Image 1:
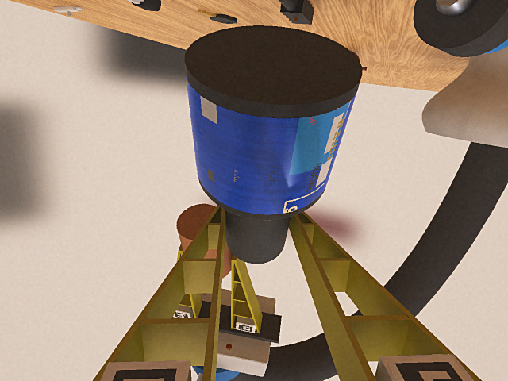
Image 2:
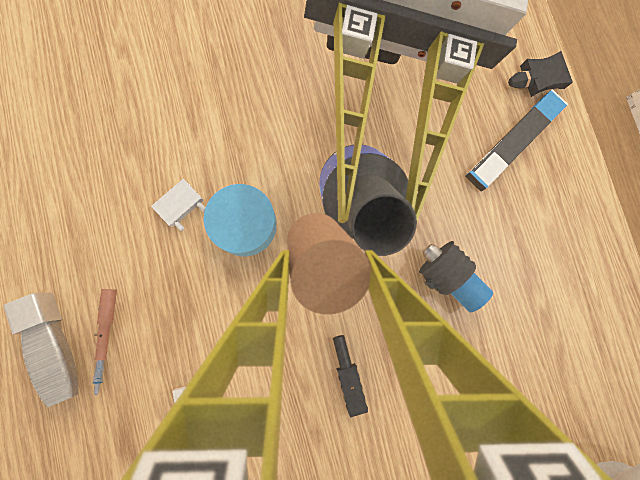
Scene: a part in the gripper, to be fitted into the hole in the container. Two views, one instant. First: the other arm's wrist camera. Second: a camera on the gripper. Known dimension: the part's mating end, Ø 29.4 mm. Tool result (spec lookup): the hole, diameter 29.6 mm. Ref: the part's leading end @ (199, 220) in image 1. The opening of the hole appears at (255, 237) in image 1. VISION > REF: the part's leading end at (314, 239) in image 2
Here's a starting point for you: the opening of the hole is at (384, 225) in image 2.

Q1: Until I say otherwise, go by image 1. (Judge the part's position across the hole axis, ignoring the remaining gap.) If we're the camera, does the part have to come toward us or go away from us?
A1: toward us
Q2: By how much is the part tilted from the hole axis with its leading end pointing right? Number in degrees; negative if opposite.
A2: -6
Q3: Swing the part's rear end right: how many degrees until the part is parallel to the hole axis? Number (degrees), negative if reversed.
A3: -6
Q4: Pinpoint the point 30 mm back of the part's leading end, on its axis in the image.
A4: (208, 250)
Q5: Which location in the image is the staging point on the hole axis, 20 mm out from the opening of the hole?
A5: (253, 257)
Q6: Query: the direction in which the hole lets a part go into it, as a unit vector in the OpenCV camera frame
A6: [0.05, -0.68, -0.73]
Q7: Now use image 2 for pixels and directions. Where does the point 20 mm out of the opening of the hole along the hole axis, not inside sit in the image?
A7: (393, 240)
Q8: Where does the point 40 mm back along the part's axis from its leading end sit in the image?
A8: (330, 274)
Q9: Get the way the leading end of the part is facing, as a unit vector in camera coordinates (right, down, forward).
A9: [-0.16, -0.34, 0.93]
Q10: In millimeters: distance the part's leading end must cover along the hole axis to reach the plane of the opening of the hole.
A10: 2 mm
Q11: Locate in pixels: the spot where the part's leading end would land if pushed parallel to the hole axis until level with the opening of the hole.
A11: (314, 238)
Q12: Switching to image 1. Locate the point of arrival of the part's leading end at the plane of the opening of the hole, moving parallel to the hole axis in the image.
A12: (199, 218)
